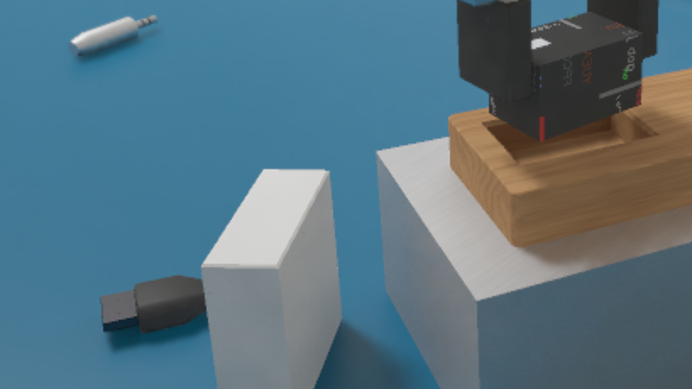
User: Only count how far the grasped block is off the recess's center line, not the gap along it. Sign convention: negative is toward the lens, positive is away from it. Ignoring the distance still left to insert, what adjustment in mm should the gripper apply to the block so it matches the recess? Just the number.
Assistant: 2

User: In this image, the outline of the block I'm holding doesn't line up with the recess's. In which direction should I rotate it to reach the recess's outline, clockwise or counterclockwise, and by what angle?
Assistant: Clockwise, 14.5°.

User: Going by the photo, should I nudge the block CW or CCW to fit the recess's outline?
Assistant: Nudge it 14.5° CW.

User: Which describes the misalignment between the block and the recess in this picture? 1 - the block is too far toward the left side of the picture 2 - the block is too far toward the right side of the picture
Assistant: 1
